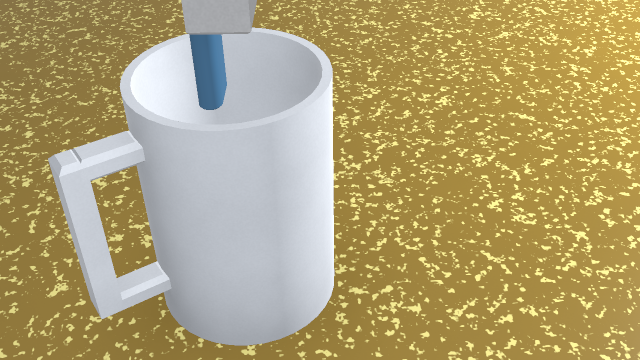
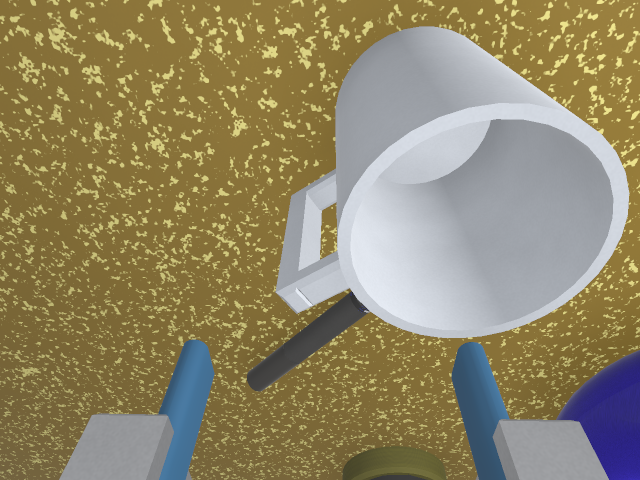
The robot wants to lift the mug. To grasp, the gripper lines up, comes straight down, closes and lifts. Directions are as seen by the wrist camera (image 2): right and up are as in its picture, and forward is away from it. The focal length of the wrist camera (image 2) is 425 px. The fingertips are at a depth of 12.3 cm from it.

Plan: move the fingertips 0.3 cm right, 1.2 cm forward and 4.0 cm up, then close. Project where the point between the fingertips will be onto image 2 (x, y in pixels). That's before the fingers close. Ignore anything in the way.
[339, 224]

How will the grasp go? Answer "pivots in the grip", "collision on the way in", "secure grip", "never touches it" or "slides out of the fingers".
secure grip
